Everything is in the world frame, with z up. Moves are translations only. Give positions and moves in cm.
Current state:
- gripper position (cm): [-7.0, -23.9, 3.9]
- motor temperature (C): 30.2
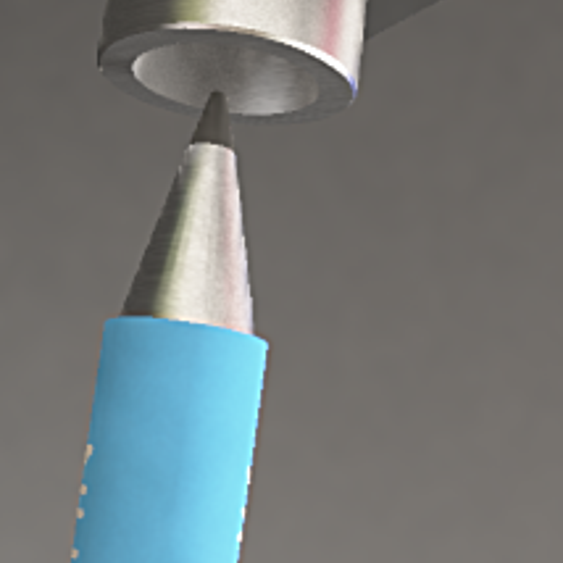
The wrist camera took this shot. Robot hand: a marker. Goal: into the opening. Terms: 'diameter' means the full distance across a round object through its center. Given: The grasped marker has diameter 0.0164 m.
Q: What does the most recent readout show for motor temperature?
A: 30.2 C
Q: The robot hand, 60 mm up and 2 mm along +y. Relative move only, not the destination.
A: [0.0, 0.2, 6.0]
